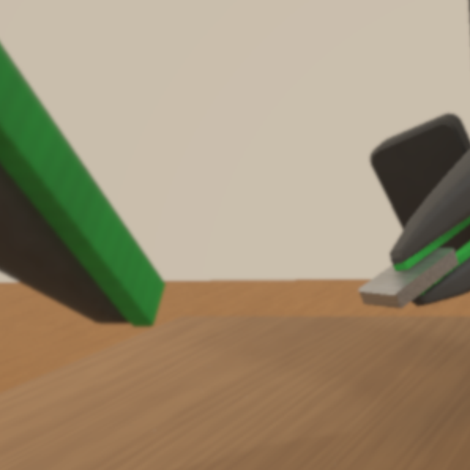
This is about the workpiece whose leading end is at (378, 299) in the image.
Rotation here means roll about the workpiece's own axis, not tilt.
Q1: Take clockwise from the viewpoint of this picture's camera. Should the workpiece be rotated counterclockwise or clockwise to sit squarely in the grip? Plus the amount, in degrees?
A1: Counterclockwise, 13 degrees

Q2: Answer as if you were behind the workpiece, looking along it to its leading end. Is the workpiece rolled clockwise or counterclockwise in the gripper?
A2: Counterclockwise

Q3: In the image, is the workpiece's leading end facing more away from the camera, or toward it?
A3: Toward
